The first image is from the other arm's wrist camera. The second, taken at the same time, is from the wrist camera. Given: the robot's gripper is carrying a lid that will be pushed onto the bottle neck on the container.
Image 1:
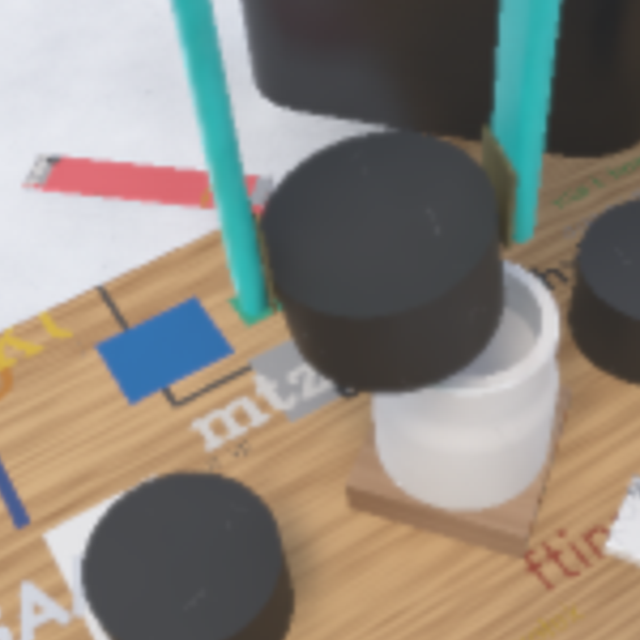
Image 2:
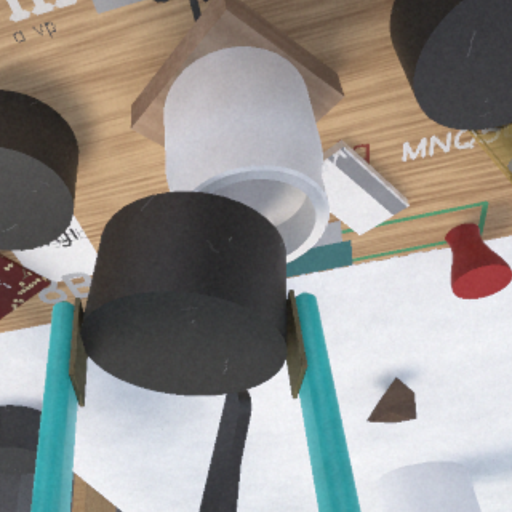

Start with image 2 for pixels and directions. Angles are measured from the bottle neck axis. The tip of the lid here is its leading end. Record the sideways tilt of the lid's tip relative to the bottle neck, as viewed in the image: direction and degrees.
Right, 8°

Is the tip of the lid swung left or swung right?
It's swung right.

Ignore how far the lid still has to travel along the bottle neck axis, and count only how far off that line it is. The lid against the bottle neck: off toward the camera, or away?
toward the camera

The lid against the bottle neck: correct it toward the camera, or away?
away

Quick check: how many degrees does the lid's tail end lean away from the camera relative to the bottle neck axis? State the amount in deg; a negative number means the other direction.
1
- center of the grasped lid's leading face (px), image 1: (395,302)
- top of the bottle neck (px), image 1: (466,318)
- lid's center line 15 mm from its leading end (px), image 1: (383,255)
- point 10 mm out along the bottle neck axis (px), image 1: (468,286)
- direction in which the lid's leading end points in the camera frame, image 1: [0.20, 0.52, 0.83]
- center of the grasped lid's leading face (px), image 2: (192,256)
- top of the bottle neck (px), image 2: (251,226)
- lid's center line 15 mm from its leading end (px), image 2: (186,310)
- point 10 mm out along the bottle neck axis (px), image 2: (256,257)
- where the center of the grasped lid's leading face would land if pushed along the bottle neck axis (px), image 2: (190,225)
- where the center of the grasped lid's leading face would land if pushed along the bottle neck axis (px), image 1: (396,333)

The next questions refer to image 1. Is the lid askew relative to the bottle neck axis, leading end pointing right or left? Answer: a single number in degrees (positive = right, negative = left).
7

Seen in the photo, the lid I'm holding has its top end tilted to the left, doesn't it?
Yes

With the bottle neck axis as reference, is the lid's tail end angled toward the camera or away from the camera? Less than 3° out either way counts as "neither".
toward

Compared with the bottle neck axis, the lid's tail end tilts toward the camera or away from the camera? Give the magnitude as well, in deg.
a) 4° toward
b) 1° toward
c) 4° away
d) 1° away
a

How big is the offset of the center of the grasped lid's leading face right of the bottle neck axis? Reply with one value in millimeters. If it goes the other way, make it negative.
-14.5
